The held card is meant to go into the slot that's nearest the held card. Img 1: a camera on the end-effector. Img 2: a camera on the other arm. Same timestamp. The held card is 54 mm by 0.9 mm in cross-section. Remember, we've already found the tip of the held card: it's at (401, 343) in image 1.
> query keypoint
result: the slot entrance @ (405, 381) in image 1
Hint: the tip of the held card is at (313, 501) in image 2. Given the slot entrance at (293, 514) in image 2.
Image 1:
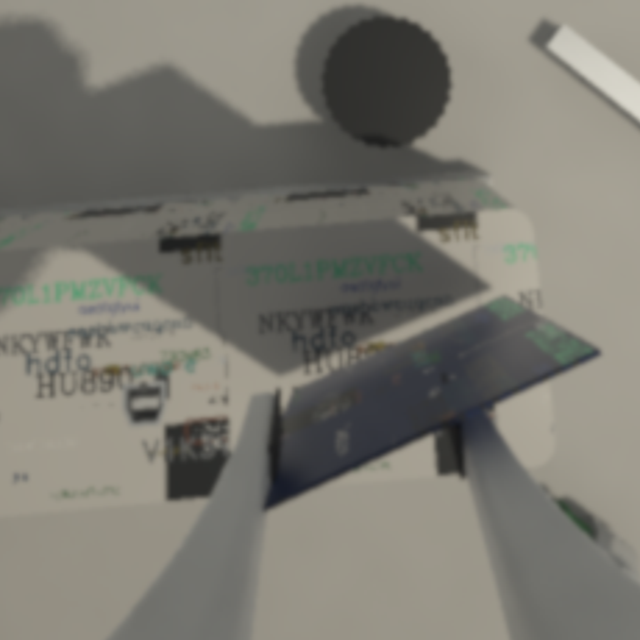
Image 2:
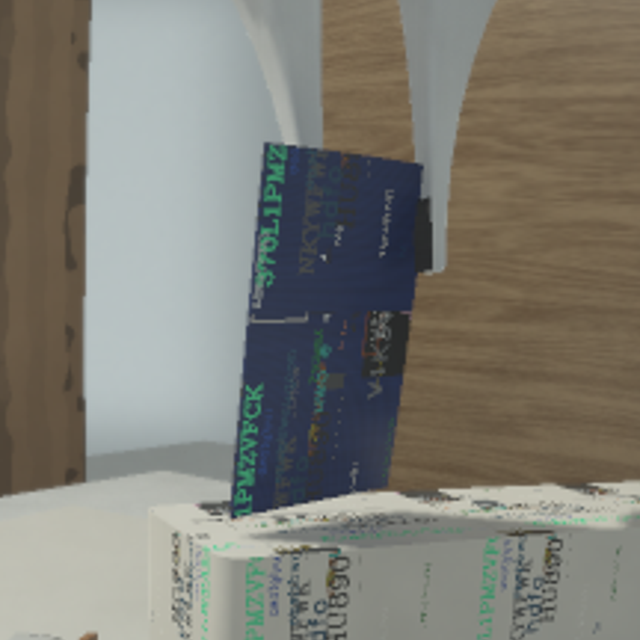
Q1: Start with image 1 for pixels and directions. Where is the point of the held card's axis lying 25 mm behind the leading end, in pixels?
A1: (406, 360)
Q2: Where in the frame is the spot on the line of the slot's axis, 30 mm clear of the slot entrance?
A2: (416, 434)
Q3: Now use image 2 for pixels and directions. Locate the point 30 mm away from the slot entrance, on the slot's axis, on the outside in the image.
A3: (297, 399)
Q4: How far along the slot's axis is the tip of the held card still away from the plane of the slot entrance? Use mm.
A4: 5.4 mm
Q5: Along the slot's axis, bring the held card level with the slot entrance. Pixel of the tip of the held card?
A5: (312, 522)
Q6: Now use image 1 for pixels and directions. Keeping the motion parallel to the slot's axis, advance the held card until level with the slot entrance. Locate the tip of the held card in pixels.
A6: (399, 335)
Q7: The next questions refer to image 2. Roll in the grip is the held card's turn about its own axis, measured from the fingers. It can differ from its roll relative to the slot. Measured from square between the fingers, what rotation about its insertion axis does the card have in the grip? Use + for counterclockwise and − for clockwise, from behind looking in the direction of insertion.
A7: 17°
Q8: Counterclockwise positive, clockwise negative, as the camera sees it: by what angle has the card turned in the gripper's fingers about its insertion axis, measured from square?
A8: 17°
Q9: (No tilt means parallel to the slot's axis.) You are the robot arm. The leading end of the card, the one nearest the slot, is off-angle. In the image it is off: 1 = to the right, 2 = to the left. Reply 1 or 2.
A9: 2
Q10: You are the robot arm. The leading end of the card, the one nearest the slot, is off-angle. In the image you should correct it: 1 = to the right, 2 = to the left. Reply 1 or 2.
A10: 1
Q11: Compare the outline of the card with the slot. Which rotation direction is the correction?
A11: Clockwise
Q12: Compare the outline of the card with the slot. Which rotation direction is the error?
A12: Counterclockwise
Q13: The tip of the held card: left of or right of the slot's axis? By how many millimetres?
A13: 5.0 mm right
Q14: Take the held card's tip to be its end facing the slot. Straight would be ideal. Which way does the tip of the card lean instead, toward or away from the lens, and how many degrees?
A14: Away from the lens, 8°
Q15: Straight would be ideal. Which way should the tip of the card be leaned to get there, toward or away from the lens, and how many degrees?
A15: Toward the lens, 8°
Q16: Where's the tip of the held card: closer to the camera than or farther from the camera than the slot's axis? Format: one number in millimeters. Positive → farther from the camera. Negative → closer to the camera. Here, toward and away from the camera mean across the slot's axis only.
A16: -8.9
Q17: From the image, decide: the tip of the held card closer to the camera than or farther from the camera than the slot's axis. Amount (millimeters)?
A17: 8.9 mm closer
